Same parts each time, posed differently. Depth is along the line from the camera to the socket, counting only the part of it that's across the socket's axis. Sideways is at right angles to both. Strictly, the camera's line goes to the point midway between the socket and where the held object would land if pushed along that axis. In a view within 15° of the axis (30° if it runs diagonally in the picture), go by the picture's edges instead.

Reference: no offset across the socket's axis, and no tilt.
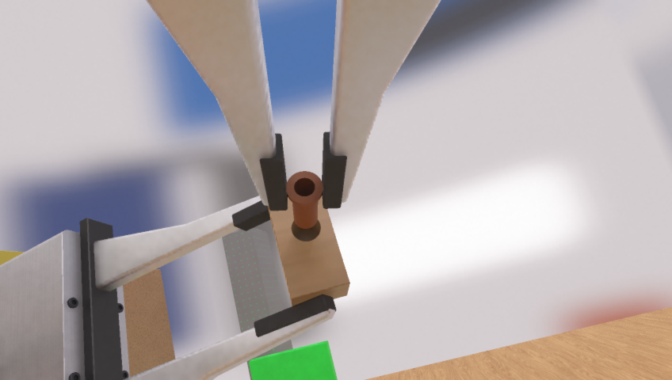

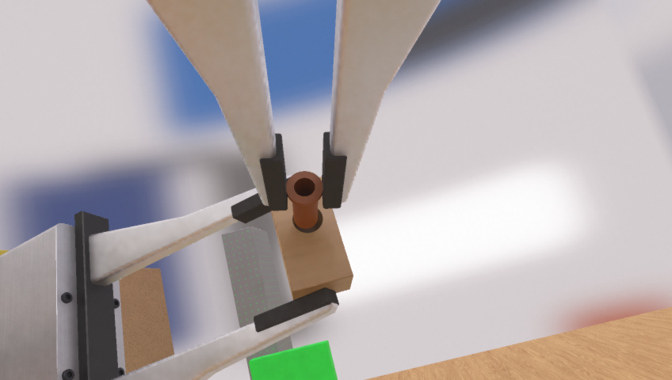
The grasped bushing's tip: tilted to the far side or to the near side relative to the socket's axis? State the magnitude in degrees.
0°

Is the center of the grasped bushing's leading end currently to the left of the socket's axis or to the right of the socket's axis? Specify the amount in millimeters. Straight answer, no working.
0.7 mm left

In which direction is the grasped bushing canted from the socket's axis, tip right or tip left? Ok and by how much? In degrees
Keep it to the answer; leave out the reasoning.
0°

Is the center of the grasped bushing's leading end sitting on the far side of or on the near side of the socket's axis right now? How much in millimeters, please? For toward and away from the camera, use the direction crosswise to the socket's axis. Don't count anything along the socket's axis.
0.4 mm to the near side

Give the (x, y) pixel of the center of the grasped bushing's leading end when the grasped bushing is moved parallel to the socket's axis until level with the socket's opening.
[305, 219]

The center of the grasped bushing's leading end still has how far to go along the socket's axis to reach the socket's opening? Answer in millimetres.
2.0 mm

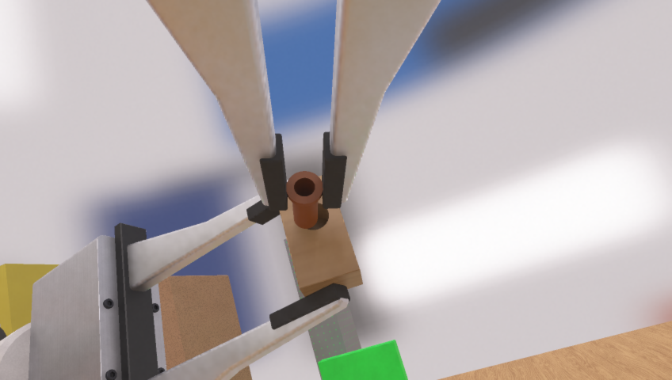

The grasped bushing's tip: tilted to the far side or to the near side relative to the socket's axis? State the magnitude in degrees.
3° to the far side

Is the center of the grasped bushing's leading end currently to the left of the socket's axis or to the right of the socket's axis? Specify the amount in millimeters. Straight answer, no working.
3.2 mm left

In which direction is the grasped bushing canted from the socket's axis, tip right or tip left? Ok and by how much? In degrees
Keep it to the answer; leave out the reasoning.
8° left

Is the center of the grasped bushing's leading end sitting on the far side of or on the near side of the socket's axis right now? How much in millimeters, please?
1.2 mm to the near side

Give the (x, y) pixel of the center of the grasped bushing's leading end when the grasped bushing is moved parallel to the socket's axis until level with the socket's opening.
[307, 221]

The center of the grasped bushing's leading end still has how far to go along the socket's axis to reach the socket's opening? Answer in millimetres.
3.7 mm

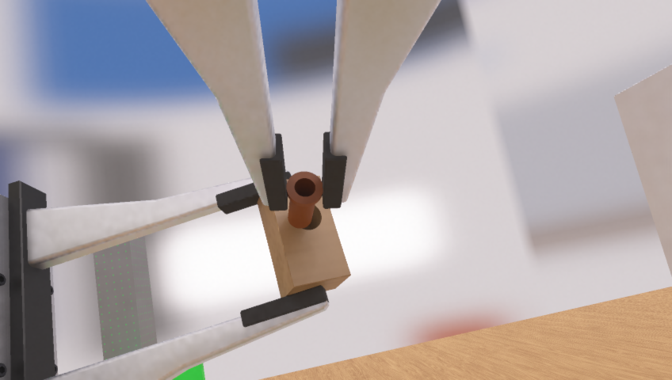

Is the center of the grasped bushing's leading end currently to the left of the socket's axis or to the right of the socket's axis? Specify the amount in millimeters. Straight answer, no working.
3.2 mm left

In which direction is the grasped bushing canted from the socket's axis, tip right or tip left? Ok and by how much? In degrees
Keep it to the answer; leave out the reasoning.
11° right

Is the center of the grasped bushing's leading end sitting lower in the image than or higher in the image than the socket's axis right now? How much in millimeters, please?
1.7 mm lower

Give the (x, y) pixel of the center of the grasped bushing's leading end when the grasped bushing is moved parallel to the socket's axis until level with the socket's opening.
[298, 218]

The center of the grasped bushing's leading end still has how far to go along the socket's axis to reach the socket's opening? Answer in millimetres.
1.3 mm

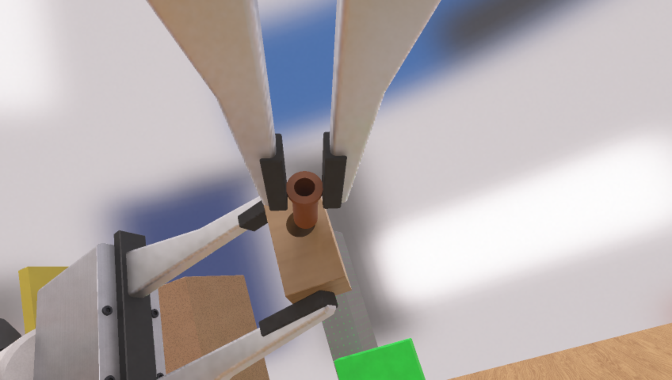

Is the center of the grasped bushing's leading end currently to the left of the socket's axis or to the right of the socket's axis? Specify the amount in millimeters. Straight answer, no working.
2.6 mm right

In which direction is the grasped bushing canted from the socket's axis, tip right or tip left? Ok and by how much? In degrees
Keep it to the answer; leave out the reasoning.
10° left

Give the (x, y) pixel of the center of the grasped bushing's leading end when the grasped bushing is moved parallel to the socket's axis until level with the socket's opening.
[308, 222]

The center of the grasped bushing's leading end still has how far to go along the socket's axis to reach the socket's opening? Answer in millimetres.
4.4 mm
